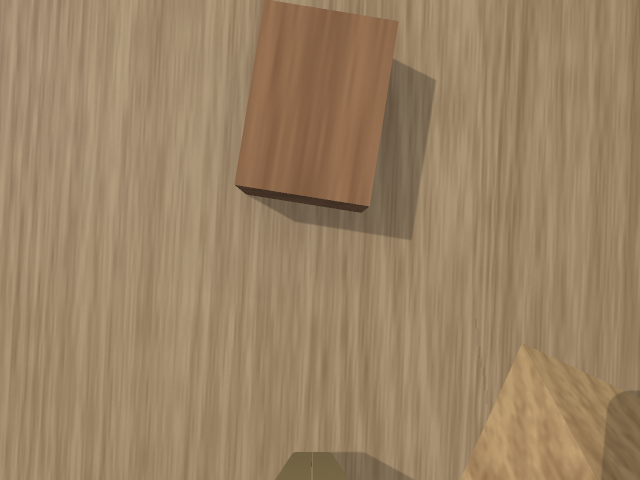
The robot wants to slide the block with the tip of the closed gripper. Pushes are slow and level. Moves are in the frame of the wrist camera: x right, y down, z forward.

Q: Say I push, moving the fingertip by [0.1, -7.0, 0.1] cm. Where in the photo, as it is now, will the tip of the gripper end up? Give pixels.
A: [315, 179]

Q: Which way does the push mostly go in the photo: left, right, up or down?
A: up

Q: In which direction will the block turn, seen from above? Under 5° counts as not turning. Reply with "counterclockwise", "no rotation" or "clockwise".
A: no rotation
